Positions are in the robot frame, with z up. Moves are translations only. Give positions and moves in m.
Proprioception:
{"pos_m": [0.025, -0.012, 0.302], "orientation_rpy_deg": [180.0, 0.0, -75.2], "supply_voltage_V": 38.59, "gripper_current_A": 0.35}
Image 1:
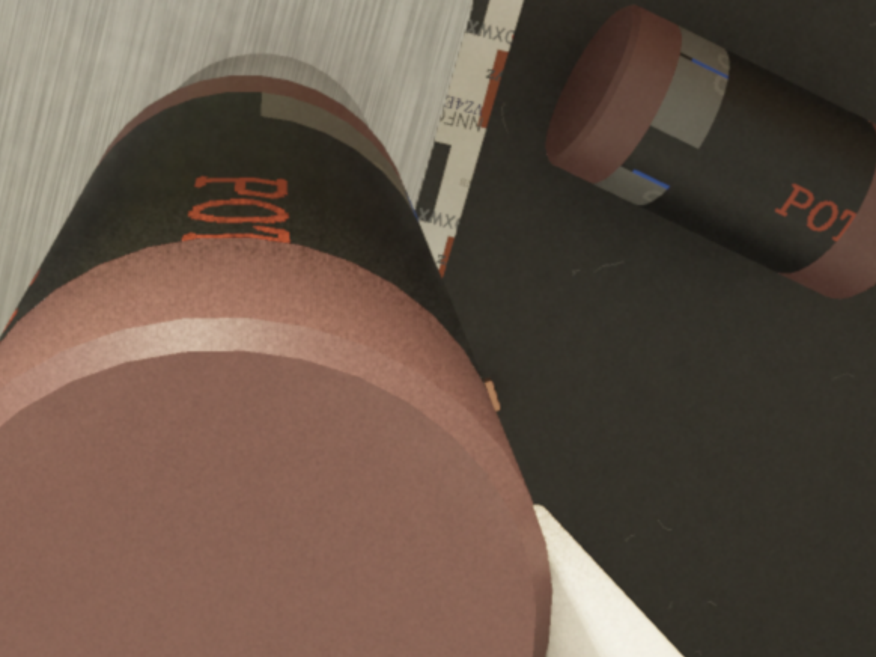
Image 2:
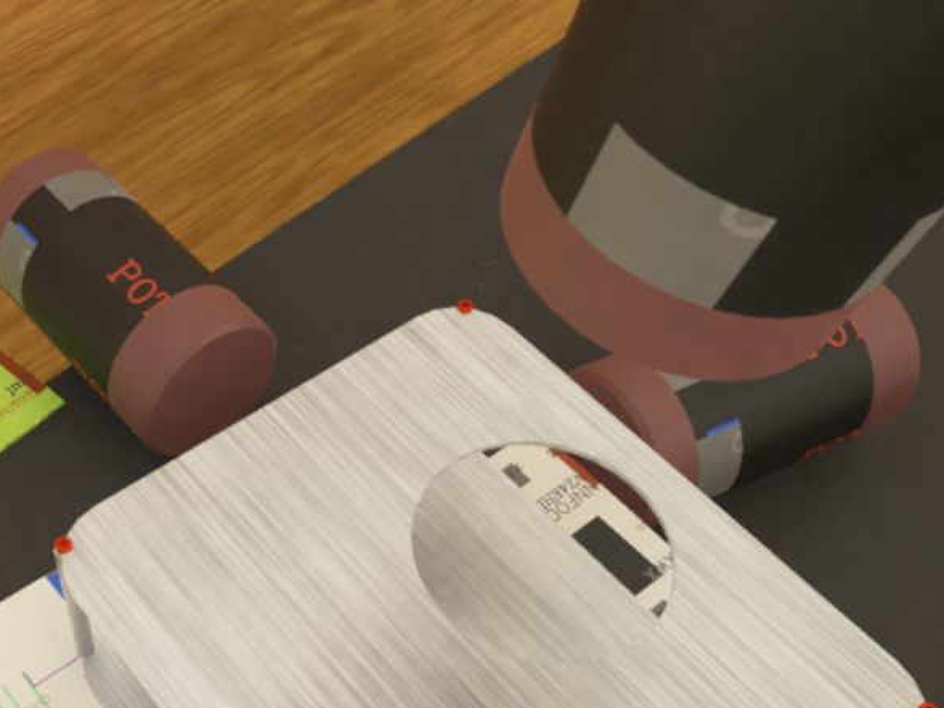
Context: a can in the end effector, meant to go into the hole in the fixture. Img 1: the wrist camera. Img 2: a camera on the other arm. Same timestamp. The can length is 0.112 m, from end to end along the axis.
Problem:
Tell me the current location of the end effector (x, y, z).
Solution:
[0.025, -0.012, 0.302]

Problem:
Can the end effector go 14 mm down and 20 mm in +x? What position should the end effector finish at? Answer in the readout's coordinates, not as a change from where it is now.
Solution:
[0.045, -0.012, 0.288]

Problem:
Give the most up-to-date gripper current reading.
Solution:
0.35 A
